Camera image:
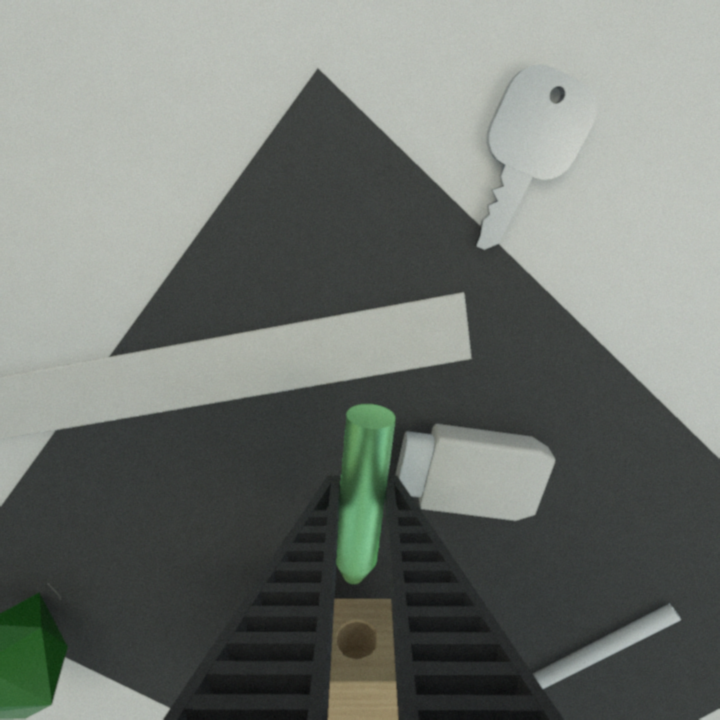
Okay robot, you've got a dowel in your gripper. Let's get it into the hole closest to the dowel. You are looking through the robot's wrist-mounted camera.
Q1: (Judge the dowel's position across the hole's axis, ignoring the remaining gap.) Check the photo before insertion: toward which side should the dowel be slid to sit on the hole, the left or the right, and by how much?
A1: The right, 0.9 mm

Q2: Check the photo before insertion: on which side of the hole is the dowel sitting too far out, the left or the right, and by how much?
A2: The left, 0.9 mm

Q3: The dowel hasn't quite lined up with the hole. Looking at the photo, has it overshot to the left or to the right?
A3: It has overshot to the left.

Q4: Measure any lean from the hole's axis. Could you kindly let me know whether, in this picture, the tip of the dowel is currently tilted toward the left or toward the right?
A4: The tip is tilted toward the left.
